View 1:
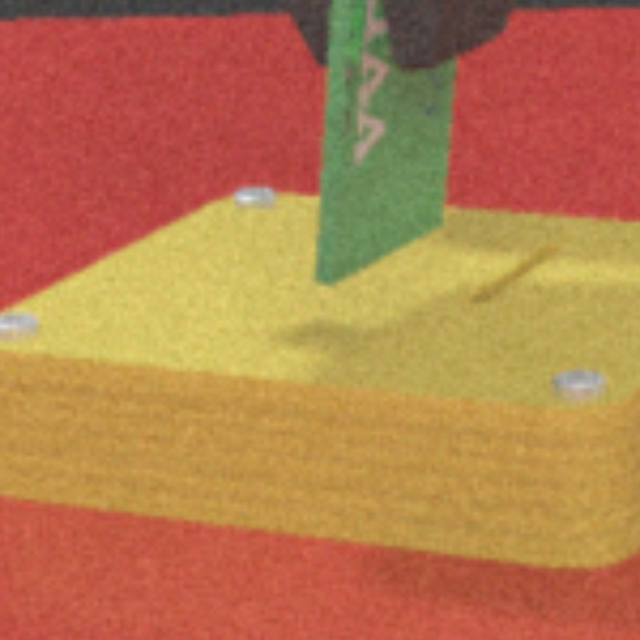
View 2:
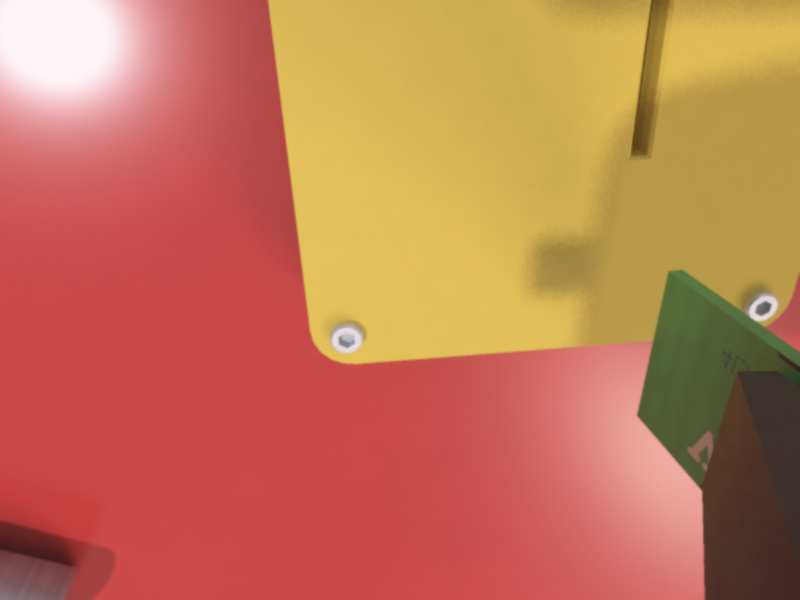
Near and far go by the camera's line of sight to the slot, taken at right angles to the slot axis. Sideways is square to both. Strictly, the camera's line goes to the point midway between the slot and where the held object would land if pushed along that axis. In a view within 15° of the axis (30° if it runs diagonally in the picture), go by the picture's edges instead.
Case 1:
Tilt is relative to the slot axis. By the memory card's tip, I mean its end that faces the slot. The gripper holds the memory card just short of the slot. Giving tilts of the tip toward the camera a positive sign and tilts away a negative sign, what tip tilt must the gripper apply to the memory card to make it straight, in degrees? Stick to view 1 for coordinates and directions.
+3°
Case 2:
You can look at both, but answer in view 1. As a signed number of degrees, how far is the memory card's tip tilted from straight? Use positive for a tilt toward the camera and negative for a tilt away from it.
-3°
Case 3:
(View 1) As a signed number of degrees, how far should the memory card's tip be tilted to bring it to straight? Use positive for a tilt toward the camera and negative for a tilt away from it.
+3°
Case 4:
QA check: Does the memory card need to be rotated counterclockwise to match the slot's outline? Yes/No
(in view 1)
Yes
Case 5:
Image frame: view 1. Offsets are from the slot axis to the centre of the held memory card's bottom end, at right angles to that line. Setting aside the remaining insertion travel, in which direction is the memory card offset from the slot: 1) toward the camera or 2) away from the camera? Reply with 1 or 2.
1
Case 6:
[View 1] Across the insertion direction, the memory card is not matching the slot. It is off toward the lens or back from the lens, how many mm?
Toward the lens, 33.1 mm.
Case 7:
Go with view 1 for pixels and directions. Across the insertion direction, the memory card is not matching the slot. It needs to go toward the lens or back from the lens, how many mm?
Back from the lens, 33.1 mm.
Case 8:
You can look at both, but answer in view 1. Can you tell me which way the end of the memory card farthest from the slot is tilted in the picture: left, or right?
Right
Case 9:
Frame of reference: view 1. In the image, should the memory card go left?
No
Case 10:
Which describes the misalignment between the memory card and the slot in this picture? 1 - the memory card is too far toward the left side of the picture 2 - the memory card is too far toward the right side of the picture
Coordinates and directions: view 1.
1
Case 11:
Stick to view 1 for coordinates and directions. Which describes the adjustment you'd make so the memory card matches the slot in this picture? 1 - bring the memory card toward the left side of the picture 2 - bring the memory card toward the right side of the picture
2
